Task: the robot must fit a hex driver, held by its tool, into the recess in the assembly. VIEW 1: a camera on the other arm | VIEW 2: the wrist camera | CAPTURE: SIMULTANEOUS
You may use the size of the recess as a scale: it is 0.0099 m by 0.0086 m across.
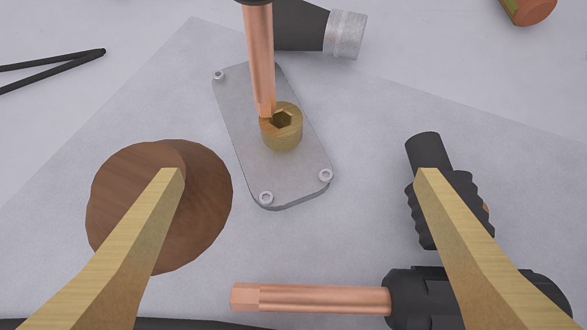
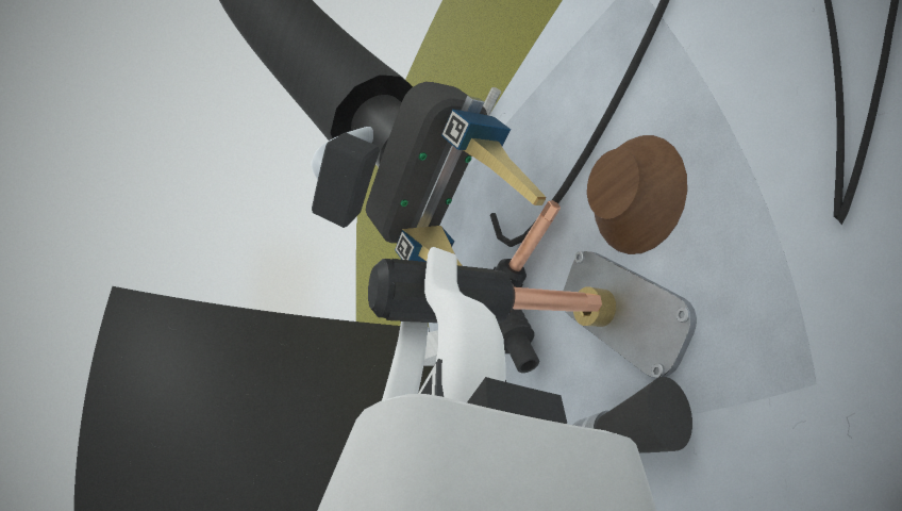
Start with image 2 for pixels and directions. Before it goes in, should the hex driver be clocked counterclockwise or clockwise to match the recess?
counterclockwise
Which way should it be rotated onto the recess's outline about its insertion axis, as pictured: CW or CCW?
CCW
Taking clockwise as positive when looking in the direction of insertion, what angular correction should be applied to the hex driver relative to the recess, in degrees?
-18°
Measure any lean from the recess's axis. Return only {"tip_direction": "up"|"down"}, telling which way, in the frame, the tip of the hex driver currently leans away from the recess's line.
{"tip_direction": "up"}
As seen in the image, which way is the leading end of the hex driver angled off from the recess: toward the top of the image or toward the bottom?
top
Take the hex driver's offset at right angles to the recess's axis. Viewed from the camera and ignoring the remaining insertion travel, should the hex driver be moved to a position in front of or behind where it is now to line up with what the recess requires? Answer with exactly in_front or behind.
behind
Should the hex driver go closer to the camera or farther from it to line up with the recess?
Farther
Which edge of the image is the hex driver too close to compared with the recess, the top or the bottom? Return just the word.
top
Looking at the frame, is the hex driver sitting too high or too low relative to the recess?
Too high
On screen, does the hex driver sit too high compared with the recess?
Yes
